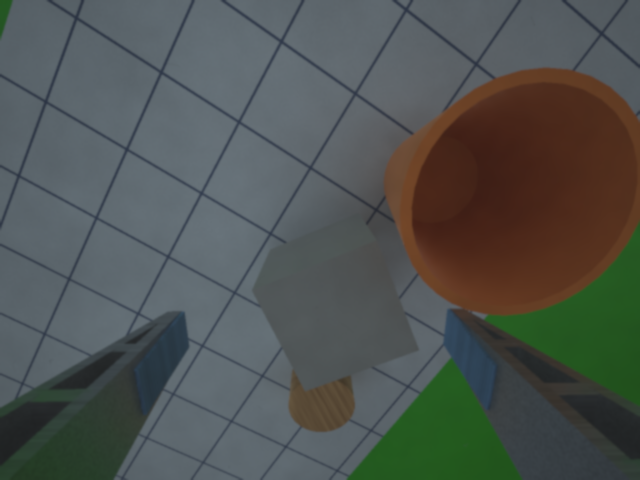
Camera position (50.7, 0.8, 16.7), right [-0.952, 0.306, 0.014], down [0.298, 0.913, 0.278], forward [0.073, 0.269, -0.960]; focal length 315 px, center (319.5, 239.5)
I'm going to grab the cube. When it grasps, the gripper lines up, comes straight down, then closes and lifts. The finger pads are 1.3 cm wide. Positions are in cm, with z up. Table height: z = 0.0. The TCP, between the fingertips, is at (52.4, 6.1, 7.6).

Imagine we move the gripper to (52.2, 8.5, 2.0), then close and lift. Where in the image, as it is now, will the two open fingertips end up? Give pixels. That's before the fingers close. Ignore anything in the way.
(253, 307) and (415, 305)

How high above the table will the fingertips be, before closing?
2.0 cm

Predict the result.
It's held firmly, and lifts cleanly.

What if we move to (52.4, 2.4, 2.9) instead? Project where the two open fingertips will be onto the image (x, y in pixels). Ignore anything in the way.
(193, 197) and (385, 196)

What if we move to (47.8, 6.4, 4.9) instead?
(324, 264) and (533, 263)
